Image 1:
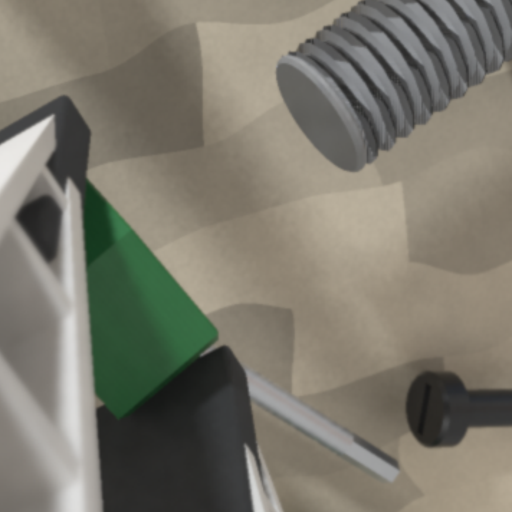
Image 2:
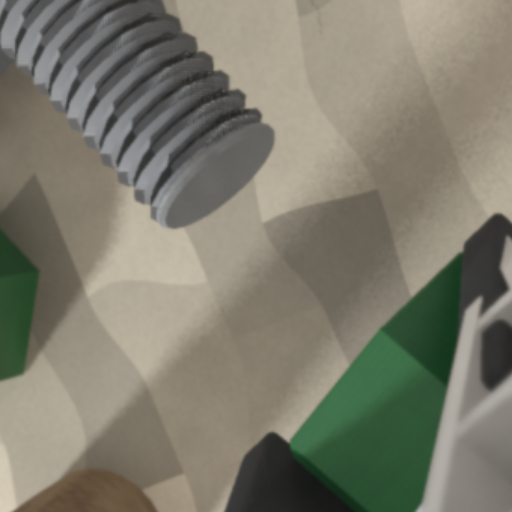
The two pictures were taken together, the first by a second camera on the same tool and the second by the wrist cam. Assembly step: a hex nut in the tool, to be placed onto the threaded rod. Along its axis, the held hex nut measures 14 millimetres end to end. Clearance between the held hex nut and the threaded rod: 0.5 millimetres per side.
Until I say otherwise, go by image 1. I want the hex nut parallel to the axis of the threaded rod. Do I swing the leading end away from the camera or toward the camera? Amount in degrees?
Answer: Away, 6°
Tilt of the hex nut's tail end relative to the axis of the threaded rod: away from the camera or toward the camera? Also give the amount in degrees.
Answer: Away, 6°
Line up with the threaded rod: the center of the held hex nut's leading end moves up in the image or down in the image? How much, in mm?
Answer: 0 mm
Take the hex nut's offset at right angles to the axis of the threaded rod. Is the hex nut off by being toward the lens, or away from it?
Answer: Toward the lens, 1 mm.
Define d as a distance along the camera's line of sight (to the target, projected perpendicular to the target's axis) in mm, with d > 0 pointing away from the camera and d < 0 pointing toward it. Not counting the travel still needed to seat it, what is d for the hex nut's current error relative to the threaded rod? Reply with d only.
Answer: -1
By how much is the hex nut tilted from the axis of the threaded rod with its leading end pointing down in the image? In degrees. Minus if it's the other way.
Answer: -5
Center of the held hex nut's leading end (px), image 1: [143, 246]
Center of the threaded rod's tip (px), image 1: [315, 118]
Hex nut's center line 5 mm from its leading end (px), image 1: [108, 276]
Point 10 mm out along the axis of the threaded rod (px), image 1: [244, 169]
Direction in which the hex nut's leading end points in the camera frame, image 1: [0.76, -0.65, 0.00]
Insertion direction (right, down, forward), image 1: [0.80, -0.59, 0.11]
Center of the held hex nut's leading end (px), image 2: [373, 357]
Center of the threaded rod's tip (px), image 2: [220, 181]
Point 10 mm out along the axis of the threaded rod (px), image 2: [284, 253]
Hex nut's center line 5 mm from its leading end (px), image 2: [410, 389]
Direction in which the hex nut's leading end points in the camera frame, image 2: [-0.75, -0.66, -0.03]
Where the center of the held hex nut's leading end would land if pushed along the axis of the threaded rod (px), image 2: [217, 181]
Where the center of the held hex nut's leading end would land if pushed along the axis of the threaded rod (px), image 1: [319, 119]
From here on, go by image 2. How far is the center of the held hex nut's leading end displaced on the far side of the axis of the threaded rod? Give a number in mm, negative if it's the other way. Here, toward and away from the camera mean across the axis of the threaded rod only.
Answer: -1
